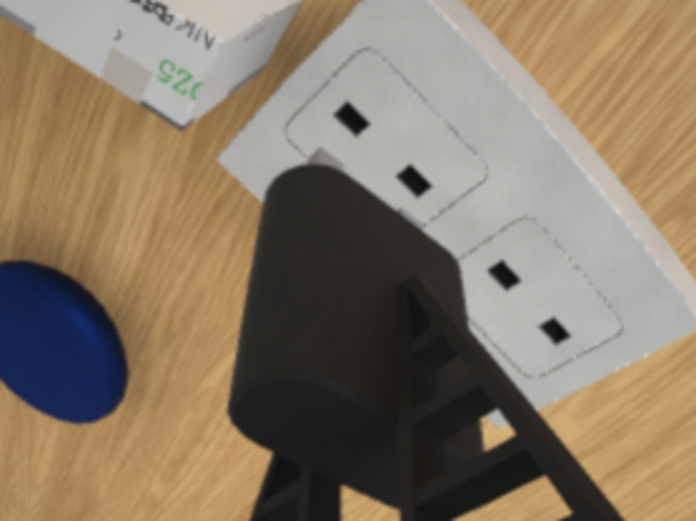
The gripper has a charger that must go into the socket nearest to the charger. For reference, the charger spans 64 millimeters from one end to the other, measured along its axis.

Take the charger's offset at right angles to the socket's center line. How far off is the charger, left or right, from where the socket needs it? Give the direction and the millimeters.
6 mm right
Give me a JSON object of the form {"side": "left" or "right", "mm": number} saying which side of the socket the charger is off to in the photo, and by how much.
{"side": "right", "mm": 6}
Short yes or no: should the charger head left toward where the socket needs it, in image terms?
Yes
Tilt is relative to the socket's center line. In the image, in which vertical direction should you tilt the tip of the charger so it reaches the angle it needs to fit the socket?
Down
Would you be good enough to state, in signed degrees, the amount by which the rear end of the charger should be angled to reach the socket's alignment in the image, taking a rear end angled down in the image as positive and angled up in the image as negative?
-7.4°
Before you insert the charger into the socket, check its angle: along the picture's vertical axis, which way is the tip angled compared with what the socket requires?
Up
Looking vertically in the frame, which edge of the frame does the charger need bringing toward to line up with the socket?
The bottom edge
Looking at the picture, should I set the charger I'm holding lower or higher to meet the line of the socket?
lower
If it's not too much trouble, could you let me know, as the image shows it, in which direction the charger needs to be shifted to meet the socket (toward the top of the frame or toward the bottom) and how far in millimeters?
Toward the bottom of the frame, 5 mm
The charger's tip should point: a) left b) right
b
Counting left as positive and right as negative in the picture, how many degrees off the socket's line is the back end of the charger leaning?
-16.8°
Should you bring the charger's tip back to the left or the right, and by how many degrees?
The right, 16.8°
